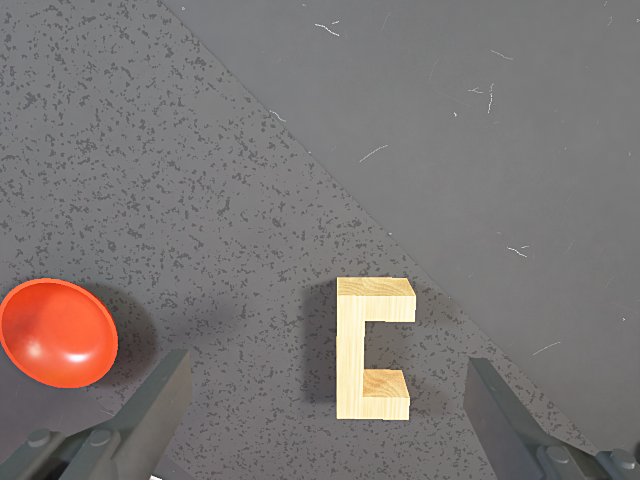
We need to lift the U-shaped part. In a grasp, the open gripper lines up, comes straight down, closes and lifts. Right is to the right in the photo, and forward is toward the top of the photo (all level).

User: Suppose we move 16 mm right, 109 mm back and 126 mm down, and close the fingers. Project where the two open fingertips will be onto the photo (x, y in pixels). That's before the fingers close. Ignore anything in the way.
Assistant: (283, 405) and (417, 409)

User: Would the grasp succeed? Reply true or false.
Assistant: true

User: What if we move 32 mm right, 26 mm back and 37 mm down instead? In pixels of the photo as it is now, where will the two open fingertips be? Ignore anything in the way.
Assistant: (292, 377) and (505, 383)

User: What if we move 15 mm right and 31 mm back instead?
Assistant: (236, 446) and (497, 456)

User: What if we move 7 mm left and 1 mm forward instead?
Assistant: (171, 370) and (445, 379)

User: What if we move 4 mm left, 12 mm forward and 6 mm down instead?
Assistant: (184, 336) and (453, 344)
